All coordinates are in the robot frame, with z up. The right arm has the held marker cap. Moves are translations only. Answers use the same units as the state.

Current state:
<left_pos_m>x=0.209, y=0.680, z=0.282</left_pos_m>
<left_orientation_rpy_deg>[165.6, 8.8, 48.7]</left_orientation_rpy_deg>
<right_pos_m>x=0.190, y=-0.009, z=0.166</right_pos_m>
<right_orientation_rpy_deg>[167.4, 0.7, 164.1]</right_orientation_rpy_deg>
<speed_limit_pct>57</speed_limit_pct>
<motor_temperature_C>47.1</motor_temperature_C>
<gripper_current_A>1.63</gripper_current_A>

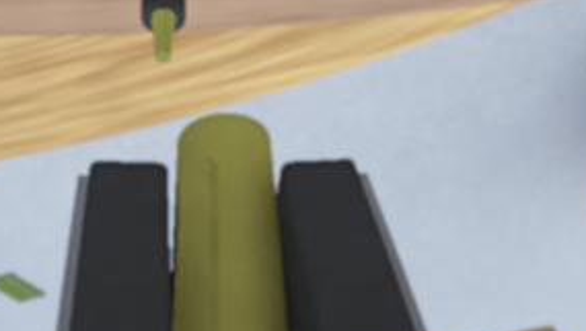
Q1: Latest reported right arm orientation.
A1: [167.4, 0.7, 164.1]
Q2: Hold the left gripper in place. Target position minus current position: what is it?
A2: x=0.000, y=0.000, z=0.000
